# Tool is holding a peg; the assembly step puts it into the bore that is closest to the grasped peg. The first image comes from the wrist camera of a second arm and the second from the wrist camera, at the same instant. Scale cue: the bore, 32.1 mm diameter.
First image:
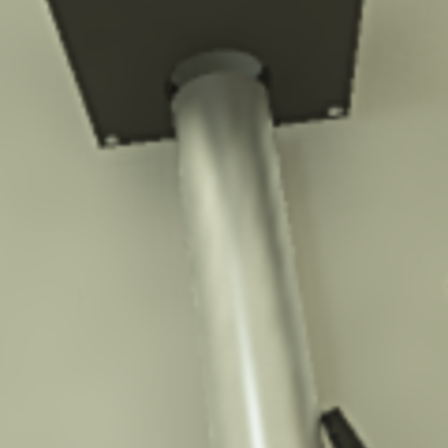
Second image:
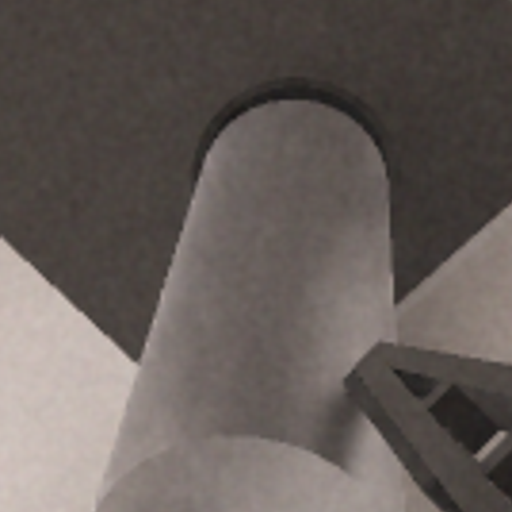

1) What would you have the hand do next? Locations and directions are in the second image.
It's lined up and straight, so guide it straight in.

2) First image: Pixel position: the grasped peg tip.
(220, 102)

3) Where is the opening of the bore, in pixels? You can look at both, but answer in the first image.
(218, 85)

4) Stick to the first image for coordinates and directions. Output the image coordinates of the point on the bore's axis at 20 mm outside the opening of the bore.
(225, 136)

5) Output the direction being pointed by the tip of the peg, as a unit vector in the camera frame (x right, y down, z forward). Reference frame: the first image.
[-0.13, -0.92, 0.37]

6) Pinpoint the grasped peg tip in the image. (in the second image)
(292, 191)

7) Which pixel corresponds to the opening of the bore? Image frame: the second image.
(295, 180)

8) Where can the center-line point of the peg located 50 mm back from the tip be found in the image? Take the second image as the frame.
(279, 295)

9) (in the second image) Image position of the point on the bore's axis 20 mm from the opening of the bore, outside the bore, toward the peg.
(289, 215)

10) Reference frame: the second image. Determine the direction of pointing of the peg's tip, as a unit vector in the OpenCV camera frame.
[0.16, -0.36, 0.92]

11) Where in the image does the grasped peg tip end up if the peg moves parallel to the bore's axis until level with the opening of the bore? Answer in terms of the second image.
(294, 180)

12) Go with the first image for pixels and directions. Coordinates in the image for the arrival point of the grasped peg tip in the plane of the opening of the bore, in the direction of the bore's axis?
(217, 85)

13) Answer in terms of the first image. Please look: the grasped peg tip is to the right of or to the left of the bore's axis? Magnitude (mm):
Left, 0.1 mm
